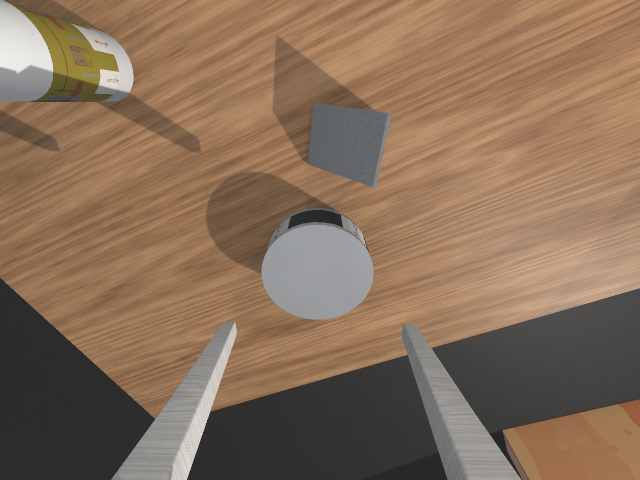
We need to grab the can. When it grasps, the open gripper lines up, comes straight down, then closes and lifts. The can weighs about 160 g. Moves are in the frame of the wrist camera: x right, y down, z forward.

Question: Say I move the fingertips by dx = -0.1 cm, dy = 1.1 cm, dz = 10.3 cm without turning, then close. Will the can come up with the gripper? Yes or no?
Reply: No

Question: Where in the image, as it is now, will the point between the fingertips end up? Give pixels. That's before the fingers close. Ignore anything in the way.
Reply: (318, 305)

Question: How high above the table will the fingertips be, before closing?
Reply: 1.0 cm

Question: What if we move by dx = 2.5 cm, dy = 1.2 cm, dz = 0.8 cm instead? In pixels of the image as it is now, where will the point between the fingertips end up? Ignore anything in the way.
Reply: (363, 345)

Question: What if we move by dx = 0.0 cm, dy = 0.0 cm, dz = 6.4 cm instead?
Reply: (319, 302)

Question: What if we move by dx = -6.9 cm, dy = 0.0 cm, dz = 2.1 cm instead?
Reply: (208, 317)
